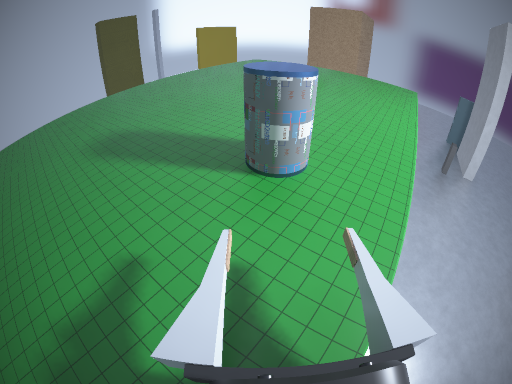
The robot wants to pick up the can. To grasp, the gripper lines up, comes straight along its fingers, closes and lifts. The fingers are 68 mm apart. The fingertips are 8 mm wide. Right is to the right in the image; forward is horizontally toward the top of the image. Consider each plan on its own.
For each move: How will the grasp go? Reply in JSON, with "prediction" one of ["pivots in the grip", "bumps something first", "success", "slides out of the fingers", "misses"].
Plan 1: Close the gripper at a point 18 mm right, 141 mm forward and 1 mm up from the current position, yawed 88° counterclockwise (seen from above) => {"prediction": "bumps something first"}
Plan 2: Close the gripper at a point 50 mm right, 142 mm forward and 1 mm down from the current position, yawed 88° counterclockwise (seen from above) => {"prediction": "misses"}
